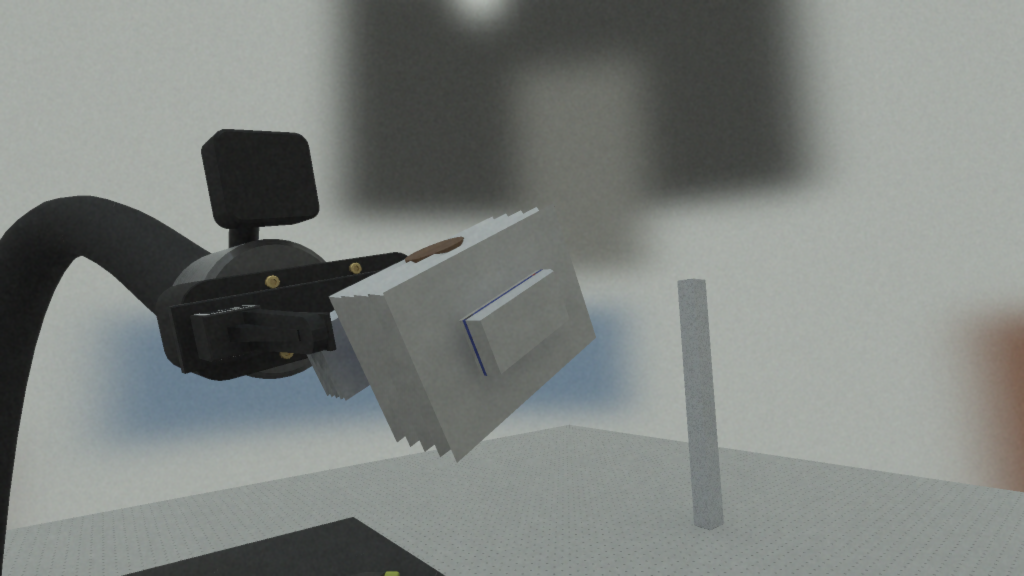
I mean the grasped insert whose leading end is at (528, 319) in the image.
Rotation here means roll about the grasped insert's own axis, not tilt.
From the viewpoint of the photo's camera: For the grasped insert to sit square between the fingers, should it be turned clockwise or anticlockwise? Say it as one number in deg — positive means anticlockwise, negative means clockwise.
-15

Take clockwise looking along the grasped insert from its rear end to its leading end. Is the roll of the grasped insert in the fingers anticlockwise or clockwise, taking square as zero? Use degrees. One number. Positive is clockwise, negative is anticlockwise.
15

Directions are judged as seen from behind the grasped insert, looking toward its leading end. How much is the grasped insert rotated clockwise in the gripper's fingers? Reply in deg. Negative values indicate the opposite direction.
15

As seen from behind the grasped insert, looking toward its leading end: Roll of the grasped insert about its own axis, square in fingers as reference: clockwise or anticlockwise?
Clockwise
